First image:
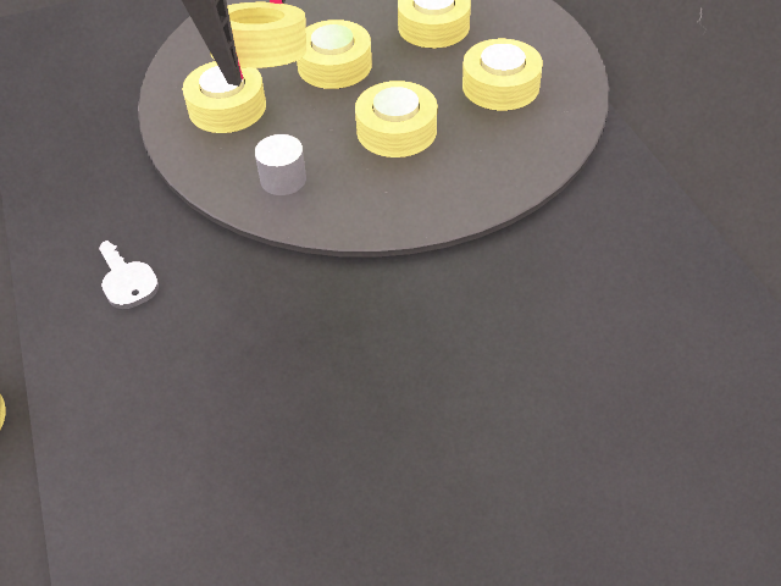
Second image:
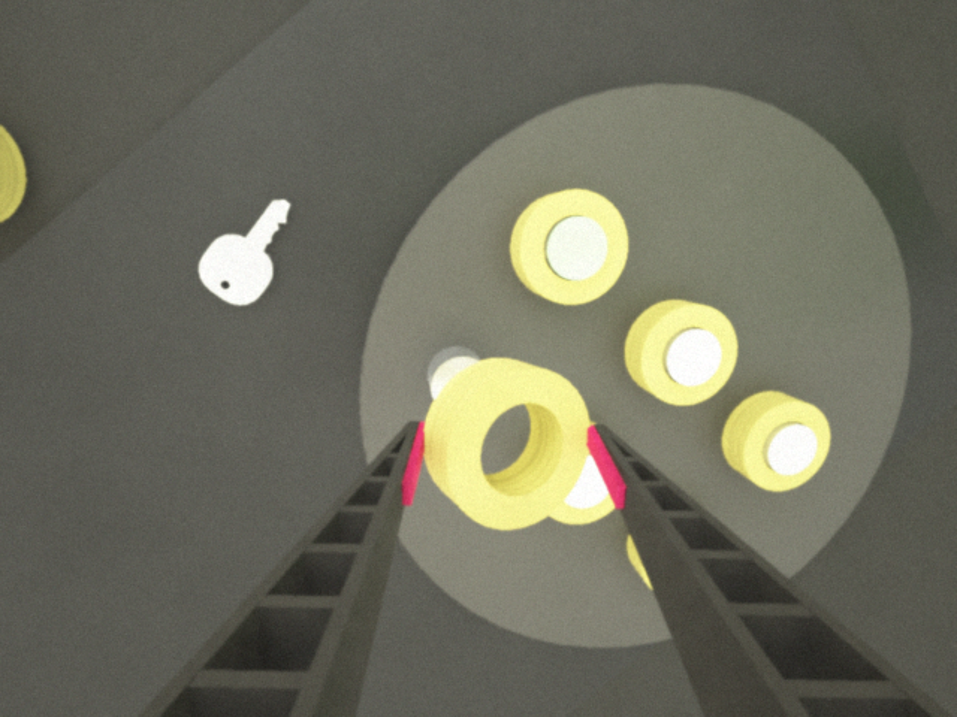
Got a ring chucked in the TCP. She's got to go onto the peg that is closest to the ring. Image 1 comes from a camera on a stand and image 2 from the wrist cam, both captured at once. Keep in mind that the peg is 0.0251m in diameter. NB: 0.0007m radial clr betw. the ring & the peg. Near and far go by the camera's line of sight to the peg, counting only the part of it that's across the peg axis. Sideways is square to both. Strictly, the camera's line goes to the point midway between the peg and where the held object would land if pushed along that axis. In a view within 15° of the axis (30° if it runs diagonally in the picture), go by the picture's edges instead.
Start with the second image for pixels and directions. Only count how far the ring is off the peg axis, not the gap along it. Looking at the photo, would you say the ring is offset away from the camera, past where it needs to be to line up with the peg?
No
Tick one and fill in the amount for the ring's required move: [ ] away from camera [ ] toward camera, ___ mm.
Away from camera, 1.7 mm
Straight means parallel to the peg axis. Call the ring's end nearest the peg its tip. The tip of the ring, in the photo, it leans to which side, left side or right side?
left
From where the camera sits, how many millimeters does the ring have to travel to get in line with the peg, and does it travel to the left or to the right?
2.8 mm, to the left
